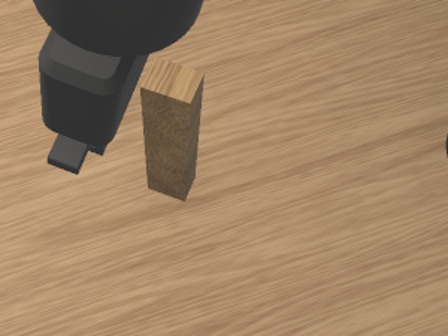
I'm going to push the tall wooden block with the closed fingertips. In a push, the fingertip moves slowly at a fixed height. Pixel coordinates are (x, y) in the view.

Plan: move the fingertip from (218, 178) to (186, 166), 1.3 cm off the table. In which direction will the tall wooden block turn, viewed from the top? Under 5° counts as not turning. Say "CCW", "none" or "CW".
CCW
